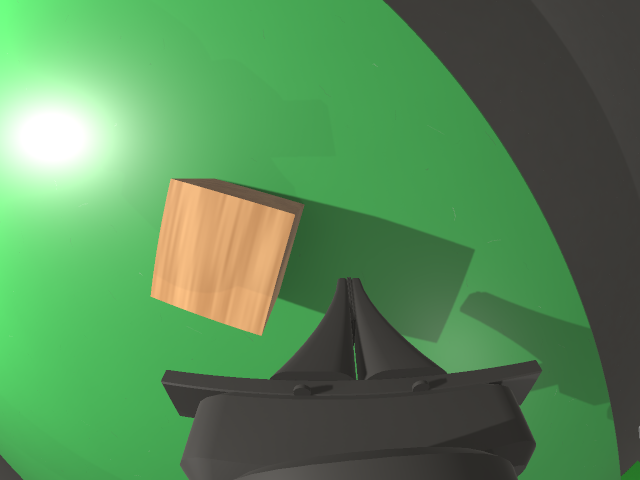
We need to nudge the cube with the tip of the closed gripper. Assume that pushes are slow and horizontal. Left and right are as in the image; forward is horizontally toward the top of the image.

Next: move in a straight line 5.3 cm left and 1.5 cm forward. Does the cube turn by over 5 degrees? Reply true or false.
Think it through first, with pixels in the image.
The push goes from [348, 289] to [233, 257].
In the image, it goes mostly left.
The center of mass is at [232, 246]. Projected to the push's height, it's at [222, 253].
The push's line passes through the center of mass.
Pushing left, through the center of mass, slides it with almost no turn.
Answer: false
